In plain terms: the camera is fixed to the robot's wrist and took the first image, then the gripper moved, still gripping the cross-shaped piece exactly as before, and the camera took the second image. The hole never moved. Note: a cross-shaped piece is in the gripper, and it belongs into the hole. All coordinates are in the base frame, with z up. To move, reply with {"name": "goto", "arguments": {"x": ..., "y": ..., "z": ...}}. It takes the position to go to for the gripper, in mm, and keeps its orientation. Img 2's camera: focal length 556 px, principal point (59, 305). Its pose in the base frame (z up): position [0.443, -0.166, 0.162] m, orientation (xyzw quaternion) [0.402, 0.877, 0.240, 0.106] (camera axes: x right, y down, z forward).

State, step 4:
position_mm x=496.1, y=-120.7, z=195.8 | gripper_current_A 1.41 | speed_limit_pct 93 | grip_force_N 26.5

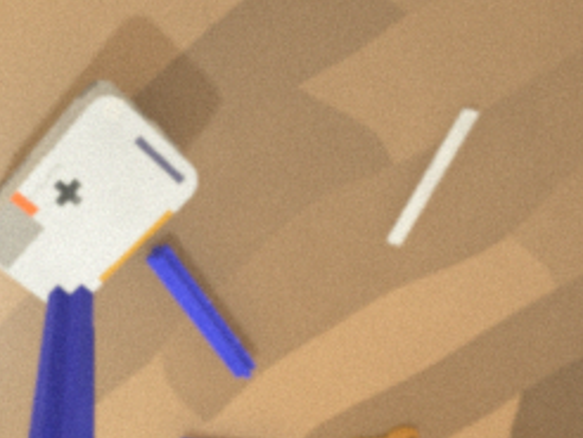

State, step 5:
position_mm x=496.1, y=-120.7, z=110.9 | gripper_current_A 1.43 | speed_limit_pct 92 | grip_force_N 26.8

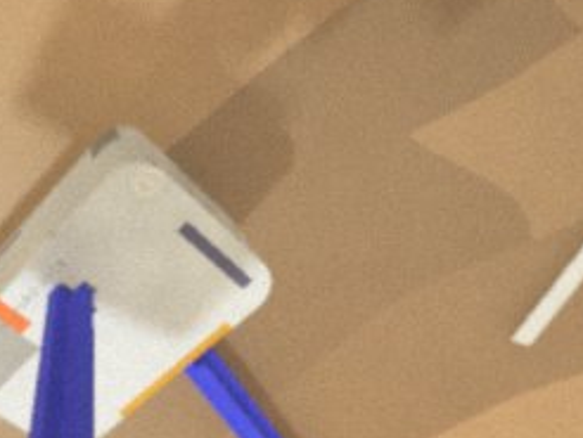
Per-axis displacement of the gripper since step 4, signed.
x=0.0, y=0.0, z=-84.9

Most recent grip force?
26.8 N

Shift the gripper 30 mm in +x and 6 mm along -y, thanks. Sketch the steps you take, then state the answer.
Now at x=496.1, y=-120.7, z=110.9
Move by x=30.0, y=-6.0, z=0.0
x: 496.1 + 30.0 = 526.1
y: -120.7 - 6.0 = -126.7
z: 110.9 + 0.0 = 110.9
Final answer: {"name": "goto", "arguments": {"x": 526.1, "y": -126.7, "z": 110.9}}
